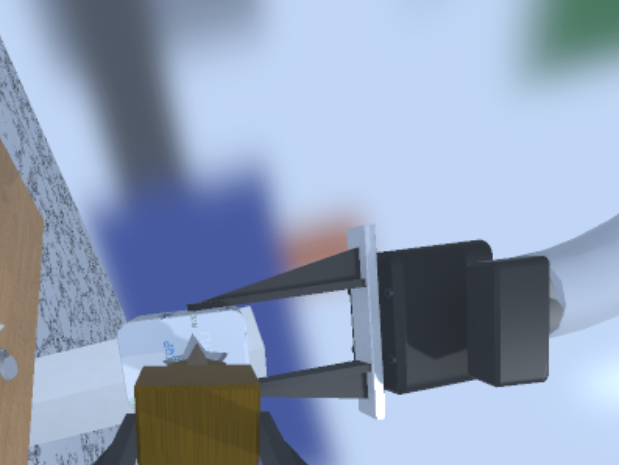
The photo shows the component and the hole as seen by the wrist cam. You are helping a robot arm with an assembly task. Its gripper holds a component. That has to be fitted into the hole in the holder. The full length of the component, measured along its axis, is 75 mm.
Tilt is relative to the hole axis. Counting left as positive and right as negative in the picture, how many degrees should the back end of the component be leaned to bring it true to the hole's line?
3°

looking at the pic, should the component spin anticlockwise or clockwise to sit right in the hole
anticlockwise

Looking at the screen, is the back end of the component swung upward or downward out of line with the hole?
downward

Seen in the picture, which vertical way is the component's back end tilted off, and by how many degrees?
Down, 2°

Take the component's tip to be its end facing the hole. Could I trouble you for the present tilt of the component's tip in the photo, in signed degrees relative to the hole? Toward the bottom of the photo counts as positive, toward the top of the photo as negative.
-2°
